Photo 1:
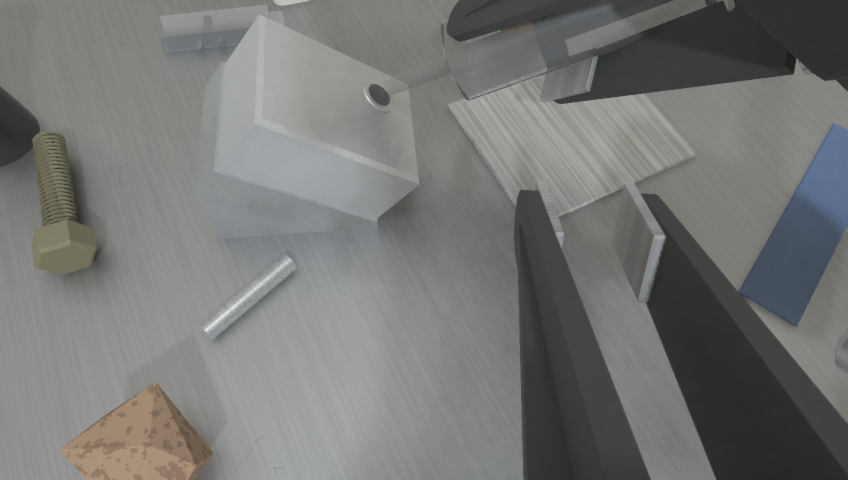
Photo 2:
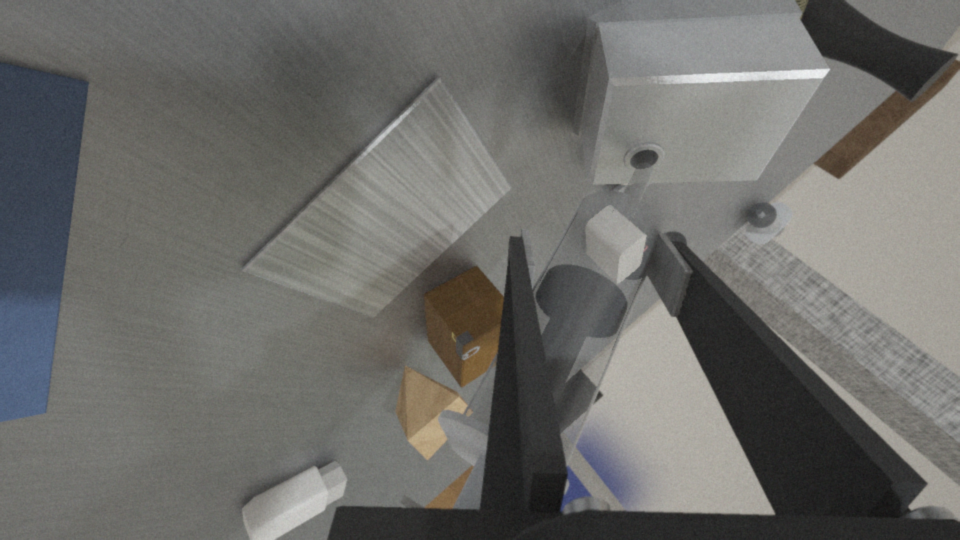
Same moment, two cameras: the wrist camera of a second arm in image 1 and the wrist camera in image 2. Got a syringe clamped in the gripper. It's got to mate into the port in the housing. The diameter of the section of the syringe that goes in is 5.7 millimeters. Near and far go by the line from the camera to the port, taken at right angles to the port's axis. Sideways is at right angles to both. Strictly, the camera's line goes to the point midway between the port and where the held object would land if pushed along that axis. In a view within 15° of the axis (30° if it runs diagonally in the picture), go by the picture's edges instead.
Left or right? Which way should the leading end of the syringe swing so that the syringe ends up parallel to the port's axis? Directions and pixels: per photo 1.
right
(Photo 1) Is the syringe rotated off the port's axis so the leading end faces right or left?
left
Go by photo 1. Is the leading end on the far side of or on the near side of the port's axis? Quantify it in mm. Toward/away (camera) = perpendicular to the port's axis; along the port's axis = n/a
far side, 0.2 mm
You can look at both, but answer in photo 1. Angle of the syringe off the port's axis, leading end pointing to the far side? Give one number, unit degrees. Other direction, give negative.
-15
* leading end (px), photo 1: [387, 88]
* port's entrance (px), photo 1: [379, 94]
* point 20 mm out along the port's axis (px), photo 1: [420, 53]
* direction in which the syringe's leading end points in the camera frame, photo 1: [-0.91, 0.26, 0.32]
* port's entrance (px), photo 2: [644, 159]
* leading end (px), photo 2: [645, 168]
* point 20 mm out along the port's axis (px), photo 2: [656, 213]
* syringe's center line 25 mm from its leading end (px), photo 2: [615, 229]
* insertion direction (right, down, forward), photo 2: [0.02, -0.85, 0.52]
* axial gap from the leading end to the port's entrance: 3.6 mm
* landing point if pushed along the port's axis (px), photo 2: [643, 159]
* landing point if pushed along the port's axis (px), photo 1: [380, 95]
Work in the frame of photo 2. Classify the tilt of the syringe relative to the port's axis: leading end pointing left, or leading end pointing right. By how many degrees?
right, 25 degrees
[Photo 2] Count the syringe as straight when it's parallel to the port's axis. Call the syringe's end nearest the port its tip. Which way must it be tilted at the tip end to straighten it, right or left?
left
